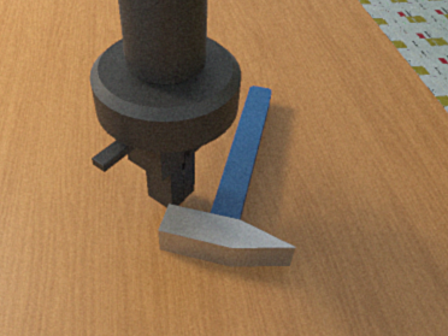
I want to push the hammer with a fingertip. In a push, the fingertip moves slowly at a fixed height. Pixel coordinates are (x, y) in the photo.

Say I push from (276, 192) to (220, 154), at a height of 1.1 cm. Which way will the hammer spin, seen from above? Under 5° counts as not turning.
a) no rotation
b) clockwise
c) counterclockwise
c
